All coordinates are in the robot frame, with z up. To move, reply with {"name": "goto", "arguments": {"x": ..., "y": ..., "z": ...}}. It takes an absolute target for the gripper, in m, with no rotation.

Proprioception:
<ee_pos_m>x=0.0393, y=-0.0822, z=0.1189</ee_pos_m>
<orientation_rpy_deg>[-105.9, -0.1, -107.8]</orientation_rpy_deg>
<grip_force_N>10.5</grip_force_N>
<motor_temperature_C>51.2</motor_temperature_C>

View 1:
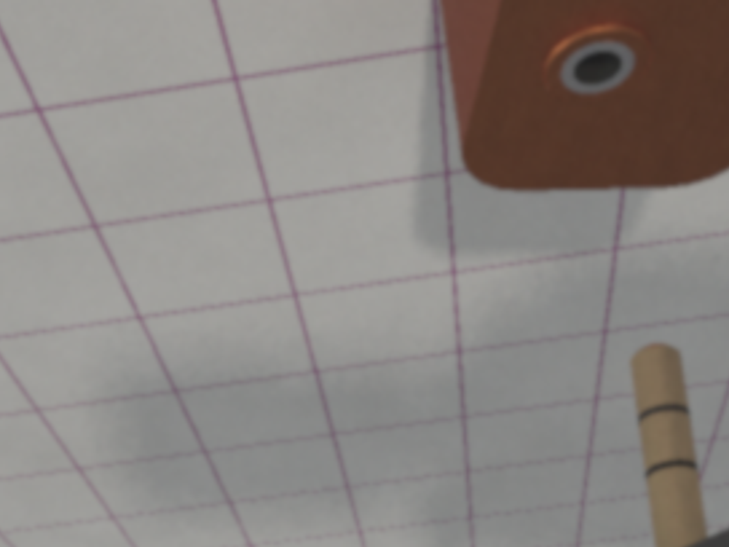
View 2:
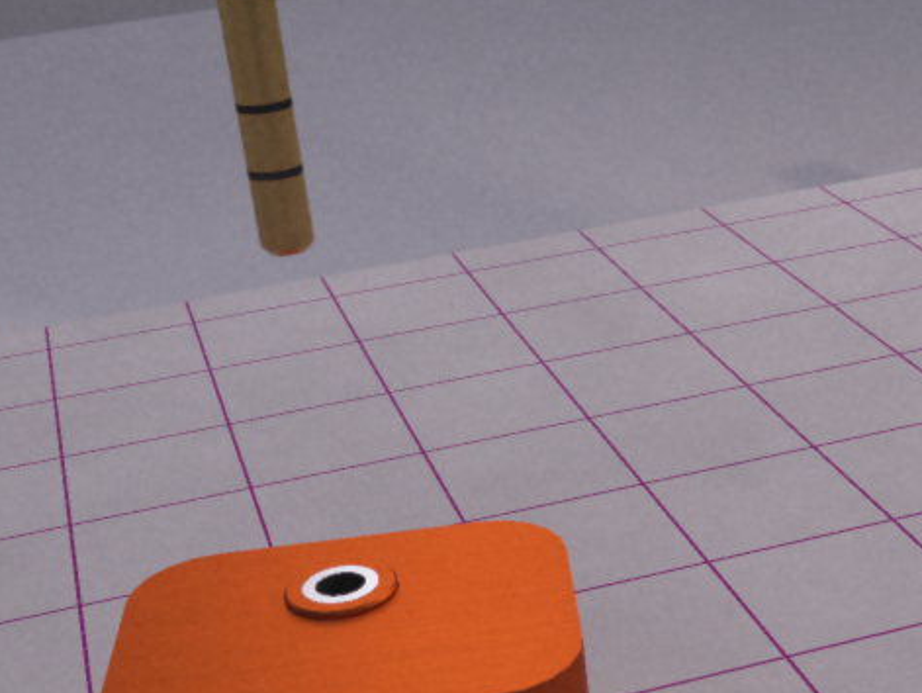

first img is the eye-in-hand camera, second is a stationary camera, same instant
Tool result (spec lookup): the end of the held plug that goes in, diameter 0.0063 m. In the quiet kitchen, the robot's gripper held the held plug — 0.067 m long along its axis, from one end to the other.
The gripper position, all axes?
x=0.0393, y=-0.0822, z=0.1189

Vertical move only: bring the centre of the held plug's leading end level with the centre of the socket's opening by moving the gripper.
{"name": "goto", "arguments": {"x": 0.0393, "y": -0.0822, "z": 0.0740}}

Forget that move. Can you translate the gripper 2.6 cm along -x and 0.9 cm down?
{"name": "goto", "arguments": {"x": 0.0133, "y": -0.0822, "z": 0.1099}}
